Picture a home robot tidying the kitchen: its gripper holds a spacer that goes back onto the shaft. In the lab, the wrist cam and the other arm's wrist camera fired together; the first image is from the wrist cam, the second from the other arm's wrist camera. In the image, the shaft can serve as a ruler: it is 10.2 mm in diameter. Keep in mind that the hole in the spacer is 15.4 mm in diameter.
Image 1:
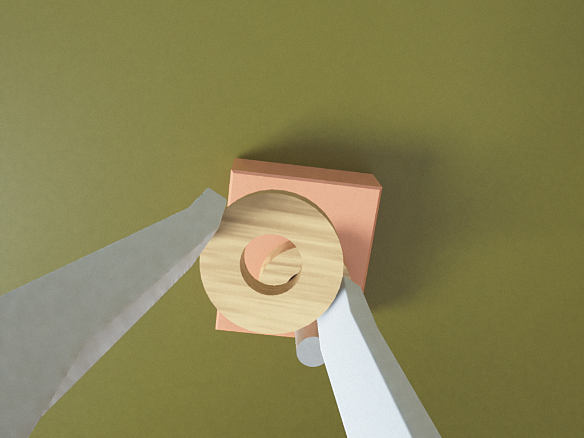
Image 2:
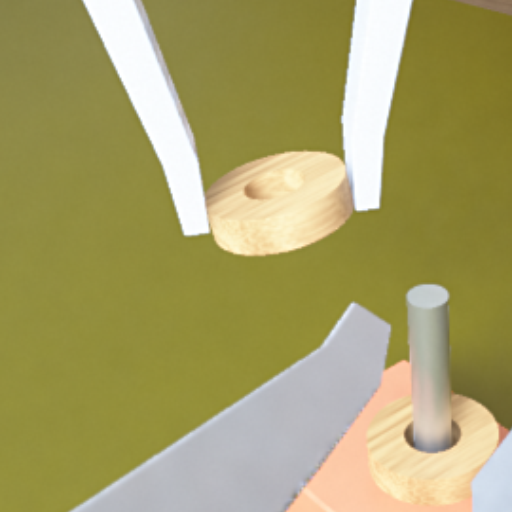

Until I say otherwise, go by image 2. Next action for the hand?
Swing the spacer's back end 9° to the right and 4° nearer to the camera, pivoting on its leading end. Shift the spacer 33.4 mm to the right and 18.1 mm nearer to the camera. Then slide it straight on.
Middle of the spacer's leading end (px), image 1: [273, 256]
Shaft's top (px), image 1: [313, 351]
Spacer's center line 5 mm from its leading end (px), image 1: [272, 260]
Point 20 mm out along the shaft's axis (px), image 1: [318, 390]
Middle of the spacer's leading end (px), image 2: [284, 218]
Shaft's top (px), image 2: [427, 295]
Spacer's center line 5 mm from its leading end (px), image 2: [279, 200]
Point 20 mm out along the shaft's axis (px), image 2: [425, 225]
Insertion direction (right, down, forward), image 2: [0.02, 0.80, 0.59]
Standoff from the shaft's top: 13.8 mm
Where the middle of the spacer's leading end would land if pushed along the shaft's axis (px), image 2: [290, 265]
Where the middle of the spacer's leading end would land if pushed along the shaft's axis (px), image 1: [273, 239]
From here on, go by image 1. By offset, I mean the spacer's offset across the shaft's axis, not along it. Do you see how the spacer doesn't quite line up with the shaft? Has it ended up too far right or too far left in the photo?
It's ended up too far left.
